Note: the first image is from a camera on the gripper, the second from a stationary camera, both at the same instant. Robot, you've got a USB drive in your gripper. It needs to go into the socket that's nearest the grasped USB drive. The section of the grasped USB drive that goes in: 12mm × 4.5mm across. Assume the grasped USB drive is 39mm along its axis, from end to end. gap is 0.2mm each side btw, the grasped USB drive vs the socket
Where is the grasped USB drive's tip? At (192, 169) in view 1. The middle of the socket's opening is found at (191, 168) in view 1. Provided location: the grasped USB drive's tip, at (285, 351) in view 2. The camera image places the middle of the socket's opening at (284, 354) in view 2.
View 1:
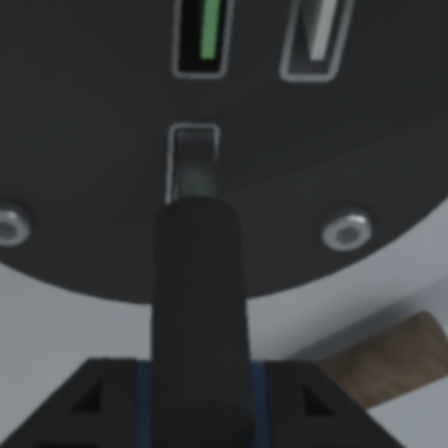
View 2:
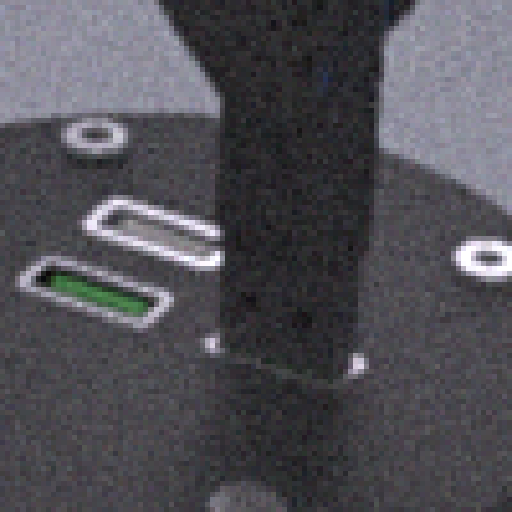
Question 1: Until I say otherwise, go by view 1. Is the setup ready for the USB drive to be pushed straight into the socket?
Yes. It's lined up and straight, so guide it straight in.
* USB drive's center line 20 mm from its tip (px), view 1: (196, 289)
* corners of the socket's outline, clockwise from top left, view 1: (174, 127), (215, 127), (207, 204), (170, 204)
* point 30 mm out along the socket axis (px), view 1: (199, 360)
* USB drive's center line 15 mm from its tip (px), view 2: (294, 208)
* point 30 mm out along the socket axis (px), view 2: (301, 60)
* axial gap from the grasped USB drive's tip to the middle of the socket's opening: 0.0002 m
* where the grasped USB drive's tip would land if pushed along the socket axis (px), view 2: (285, 353)
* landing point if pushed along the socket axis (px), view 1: (192, 168)
